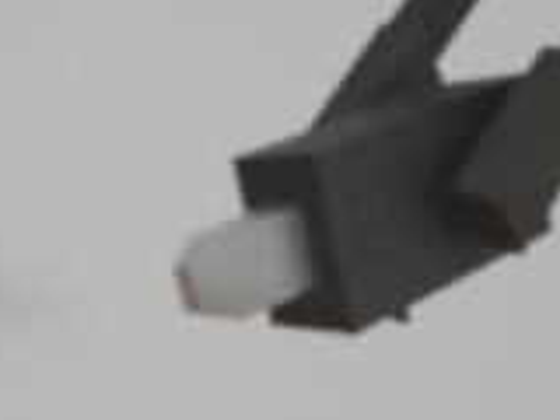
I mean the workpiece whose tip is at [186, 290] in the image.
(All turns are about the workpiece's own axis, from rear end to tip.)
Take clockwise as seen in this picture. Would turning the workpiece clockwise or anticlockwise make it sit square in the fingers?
clockwise
